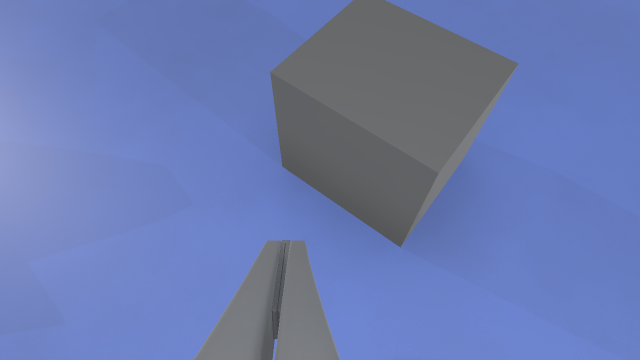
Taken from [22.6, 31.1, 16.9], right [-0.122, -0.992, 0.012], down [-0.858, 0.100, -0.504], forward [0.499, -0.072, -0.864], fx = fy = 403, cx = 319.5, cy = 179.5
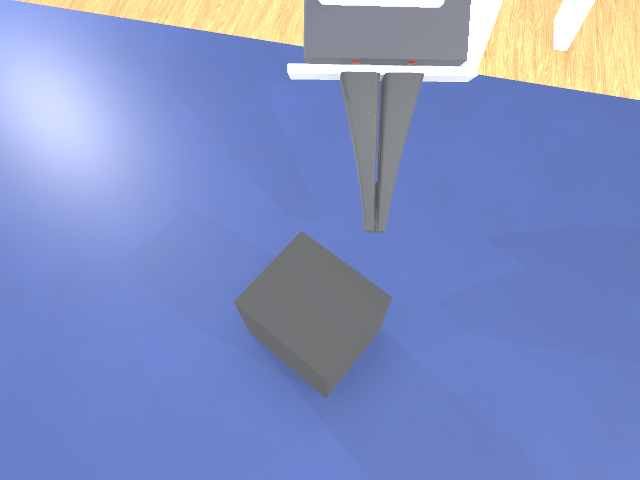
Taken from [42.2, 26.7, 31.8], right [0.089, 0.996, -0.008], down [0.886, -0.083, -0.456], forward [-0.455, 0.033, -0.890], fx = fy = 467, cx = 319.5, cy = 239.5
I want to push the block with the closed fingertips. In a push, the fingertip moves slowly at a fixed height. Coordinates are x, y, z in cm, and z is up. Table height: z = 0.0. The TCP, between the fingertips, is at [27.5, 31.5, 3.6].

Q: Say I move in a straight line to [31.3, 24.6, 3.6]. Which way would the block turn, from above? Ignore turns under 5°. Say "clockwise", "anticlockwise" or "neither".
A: anticlockwise
